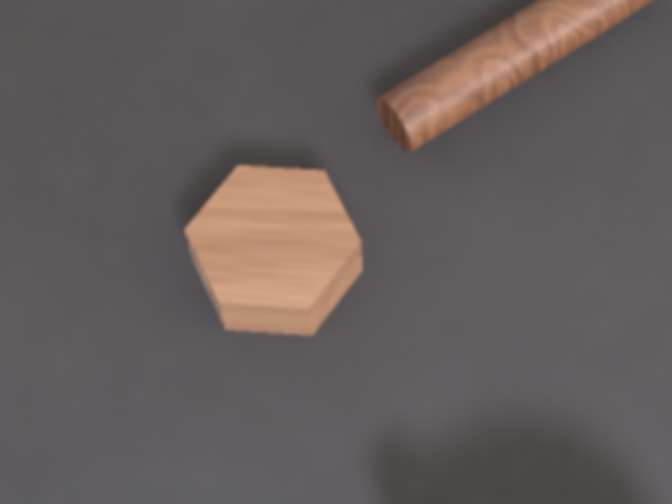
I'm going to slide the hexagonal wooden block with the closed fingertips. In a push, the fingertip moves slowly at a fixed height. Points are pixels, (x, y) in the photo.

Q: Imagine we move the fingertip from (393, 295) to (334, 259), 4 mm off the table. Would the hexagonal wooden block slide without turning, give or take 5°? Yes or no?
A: No
